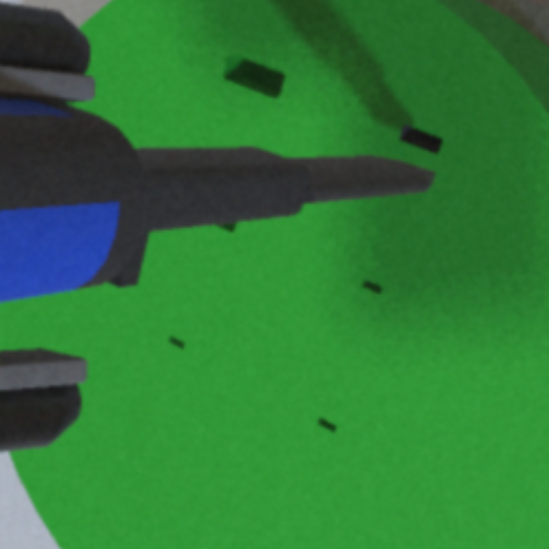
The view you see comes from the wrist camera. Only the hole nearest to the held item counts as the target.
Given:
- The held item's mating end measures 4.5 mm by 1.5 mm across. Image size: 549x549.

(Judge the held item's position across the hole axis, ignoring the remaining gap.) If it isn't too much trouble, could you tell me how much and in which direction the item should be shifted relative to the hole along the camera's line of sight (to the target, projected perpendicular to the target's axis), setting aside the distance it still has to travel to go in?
1.4 mm away from the camera
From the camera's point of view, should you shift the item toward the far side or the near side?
The far side
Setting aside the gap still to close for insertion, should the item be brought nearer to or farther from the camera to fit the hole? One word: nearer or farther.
farther
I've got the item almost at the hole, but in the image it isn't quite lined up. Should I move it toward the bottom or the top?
top
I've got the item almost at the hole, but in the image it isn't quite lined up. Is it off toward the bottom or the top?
bottom
